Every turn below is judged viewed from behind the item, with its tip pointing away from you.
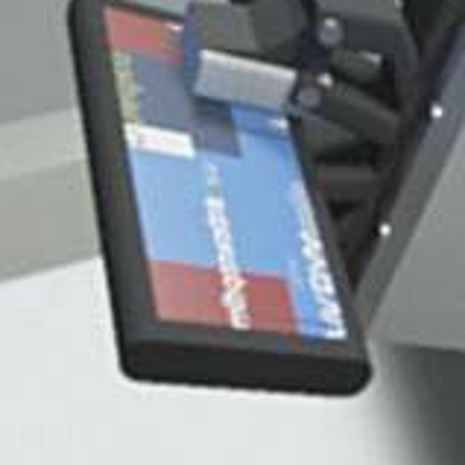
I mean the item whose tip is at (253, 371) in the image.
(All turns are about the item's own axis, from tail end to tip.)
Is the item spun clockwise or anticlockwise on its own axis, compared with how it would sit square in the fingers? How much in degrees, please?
1° anticlockwise
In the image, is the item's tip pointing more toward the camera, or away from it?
toward
